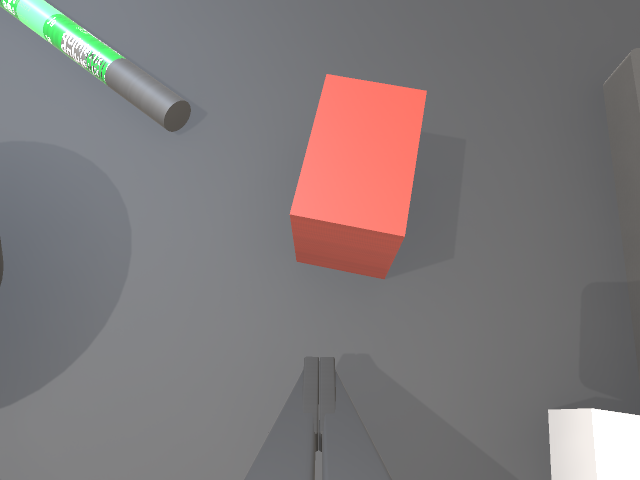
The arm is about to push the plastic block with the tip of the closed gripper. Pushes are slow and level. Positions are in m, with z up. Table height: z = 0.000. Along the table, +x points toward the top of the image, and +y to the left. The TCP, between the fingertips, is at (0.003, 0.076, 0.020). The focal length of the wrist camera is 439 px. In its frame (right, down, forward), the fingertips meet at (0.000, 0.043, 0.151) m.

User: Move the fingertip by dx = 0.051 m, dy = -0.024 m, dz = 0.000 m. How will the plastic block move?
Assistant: It slides, and turns counterclockwise by about 15° (seen from above).

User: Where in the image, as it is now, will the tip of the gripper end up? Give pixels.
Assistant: (380, 229)

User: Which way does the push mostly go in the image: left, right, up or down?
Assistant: up

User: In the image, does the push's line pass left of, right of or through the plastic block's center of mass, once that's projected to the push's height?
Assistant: Right of it

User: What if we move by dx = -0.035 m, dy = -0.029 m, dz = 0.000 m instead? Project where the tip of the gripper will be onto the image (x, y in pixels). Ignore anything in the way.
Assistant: (410, 479)

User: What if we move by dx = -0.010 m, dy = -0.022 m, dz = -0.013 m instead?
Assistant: (380, 396)
